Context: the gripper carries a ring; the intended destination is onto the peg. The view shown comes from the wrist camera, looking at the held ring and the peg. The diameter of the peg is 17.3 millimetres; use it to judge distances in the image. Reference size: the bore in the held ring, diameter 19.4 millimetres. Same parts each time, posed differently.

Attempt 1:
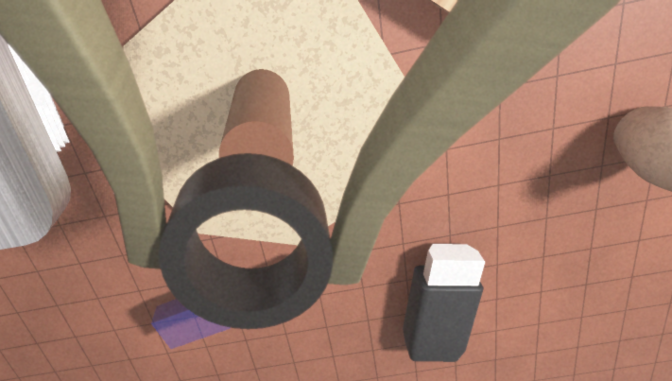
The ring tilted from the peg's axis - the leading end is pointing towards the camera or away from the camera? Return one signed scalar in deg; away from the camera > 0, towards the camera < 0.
0
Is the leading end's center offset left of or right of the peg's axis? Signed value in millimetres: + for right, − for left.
0.0
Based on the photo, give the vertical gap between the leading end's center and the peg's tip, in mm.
29.9

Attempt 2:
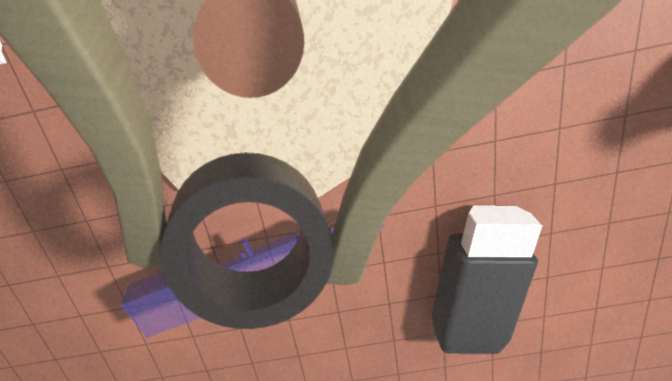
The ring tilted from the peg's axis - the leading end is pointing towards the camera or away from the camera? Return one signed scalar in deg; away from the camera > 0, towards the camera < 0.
6
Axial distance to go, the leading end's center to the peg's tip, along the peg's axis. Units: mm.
Can't tell exactly from nearly end-on: roughly 1 to 12 mm. A look from the side would help.

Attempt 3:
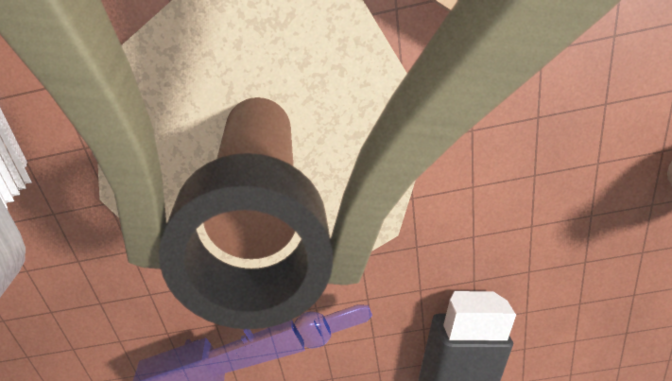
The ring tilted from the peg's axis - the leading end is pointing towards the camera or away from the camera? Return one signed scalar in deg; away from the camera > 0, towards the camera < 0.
0
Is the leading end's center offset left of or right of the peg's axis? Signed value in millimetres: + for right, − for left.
0.0
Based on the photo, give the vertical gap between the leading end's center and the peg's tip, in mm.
2.0

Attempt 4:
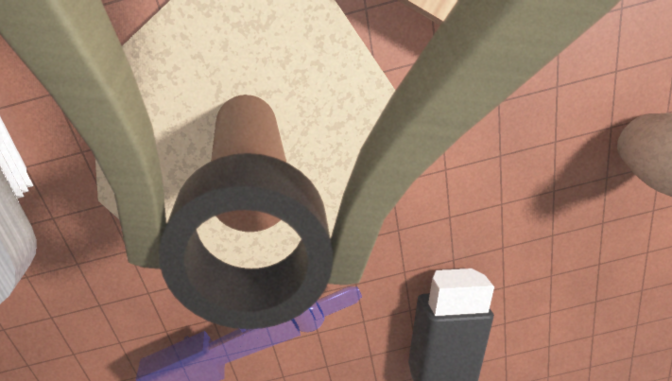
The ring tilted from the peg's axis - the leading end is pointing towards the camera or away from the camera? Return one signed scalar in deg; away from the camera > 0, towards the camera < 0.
-3
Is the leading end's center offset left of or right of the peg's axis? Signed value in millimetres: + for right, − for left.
-0.4
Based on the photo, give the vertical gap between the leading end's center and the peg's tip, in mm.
12.7
